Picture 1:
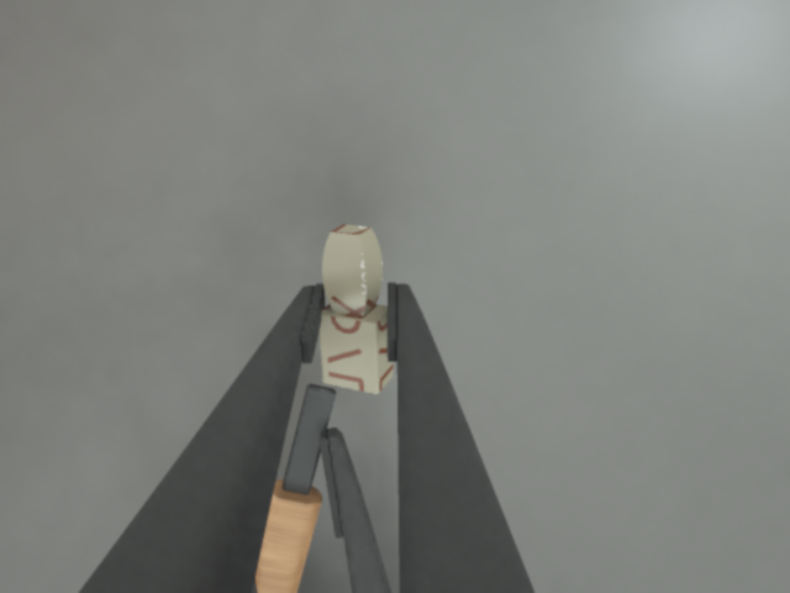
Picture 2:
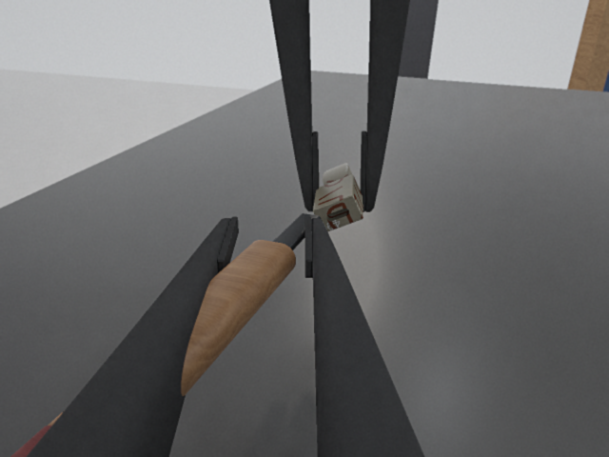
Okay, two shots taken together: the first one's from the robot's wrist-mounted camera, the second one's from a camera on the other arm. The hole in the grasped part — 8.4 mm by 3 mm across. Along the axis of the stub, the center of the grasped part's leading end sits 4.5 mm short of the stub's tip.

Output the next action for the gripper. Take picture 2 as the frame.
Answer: Swing the grasped part's tail end 16° right and 4° down in the image, pivoting on its leading end. Turn it 24° counterclockwise, as seen from its tail end. Move the grasped part 8 mm left. Then guide it straight on.

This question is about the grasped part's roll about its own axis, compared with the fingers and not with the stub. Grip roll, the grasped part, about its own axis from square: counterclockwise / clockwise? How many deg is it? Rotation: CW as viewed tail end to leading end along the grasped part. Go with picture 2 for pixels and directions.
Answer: Clockwise, 23°
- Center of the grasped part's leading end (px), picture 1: (358, 379)
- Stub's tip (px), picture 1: (322, 387)
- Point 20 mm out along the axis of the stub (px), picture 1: (340, 315)
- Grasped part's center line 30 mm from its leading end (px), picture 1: (352, 268)
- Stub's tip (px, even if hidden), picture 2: (311, 216)
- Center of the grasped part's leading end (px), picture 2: (338, 214)
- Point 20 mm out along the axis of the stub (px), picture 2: (329, 198)
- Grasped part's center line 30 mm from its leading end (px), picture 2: (339, 181)
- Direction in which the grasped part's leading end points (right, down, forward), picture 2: [-0.08, 0.47, -0.88]
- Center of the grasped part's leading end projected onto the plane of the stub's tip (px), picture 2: (334, 219)
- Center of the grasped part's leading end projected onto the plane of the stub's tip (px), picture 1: (354, 395)

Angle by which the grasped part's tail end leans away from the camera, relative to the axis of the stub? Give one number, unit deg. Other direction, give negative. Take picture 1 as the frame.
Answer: -6

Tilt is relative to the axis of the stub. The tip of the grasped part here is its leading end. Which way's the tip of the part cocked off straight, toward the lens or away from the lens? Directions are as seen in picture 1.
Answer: Away
